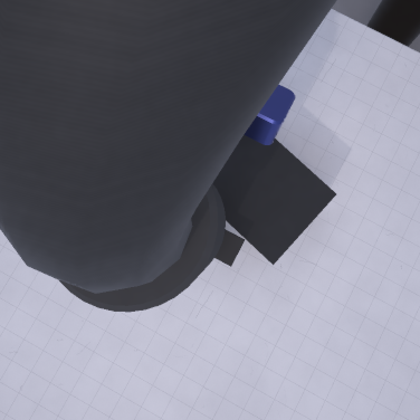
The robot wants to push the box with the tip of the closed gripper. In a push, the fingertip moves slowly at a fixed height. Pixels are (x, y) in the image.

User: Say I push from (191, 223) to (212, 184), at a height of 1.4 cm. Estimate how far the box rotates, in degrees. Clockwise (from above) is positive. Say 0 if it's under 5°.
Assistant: 16
